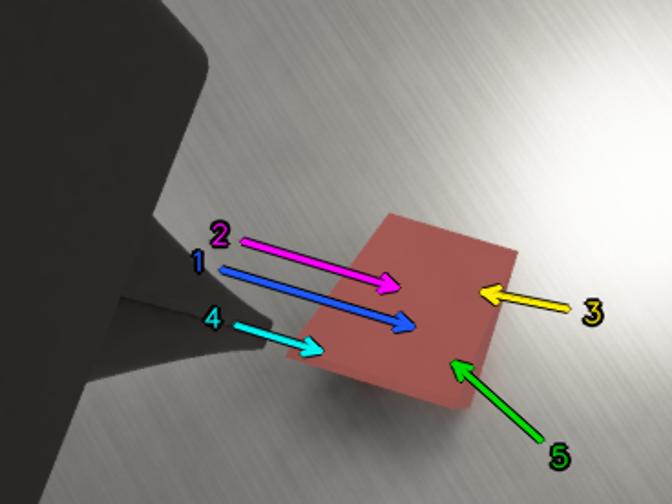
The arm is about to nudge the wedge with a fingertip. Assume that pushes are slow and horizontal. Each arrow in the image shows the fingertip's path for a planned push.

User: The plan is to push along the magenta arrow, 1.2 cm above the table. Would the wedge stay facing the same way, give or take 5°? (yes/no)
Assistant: no

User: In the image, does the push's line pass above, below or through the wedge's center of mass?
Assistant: Above it

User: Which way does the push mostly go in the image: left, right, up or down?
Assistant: right

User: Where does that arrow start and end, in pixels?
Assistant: From (243, 241) to (396, 287)
